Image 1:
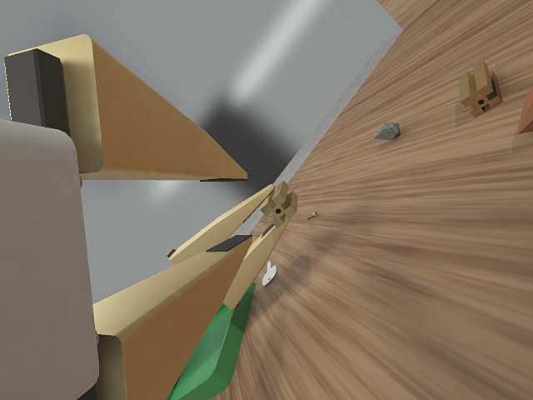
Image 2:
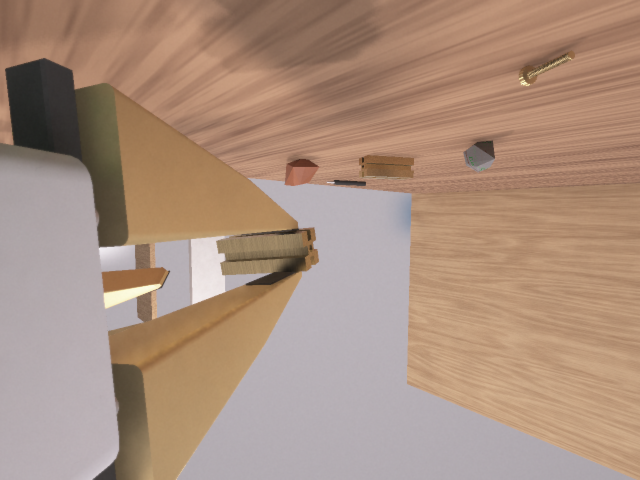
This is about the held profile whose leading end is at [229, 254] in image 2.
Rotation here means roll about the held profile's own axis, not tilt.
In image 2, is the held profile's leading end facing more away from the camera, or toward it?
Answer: away
